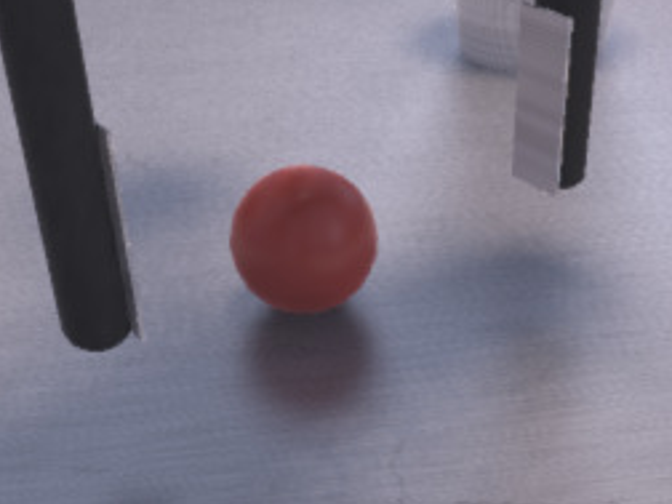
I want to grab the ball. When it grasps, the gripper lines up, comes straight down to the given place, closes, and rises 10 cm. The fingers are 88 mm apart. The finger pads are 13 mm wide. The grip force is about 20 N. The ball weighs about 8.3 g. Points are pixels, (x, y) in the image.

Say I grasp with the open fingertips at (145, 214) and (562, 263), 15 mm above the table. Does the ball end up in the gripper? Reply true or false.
true
